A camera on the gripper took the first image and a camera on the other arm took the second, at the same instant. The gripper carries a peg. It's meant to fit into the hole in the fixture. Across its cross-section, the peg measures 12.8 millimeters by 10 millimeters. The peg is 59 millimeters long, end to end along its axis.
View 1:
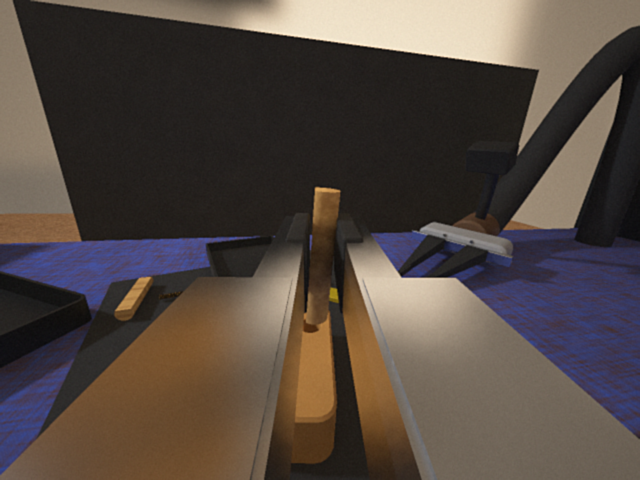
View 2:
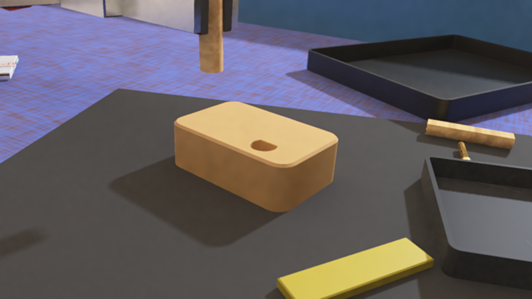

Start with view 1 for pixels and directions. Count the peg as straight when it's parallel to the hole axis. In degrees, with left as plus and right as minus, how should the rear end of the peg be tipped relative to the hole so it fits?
+2°

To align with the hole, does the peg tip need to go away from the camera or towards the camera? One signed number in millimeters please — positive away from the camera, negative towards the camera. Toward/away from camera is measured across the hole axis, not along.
37.4

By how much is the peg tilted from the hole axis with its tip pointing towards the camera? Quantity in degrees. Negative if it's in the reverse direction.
0

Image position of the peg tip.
(314, 315)

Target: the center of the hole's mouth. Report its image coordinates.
(310, 325)

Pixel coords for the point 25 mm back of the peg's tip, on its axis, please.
(317, 267)

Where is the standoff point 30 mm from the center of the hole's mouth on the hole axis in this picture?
(311, 284)

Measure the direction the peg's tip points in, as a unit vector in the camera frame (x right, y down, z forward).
[-0.08, 0.95, 0.31]

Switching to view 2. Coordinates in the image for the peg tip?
(211, 69)

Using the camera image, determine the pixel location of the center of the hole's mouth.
(263, 145)

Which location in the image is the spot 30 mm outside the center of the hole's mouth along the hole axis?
(266, 92)

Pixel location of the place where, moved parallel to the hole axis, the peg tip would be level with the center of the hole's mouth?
(211, 126)

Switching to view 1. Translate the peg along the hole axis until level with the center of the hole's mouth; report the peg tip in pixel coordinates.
(312, 371)

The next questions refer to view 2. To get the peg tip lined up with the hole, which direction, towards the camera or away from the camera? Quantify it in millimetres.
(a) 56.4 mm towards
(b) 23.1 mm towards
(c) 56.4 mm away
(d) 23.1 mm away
b

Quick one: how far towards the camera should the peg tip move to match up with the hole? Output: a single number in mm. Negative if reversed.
23.1
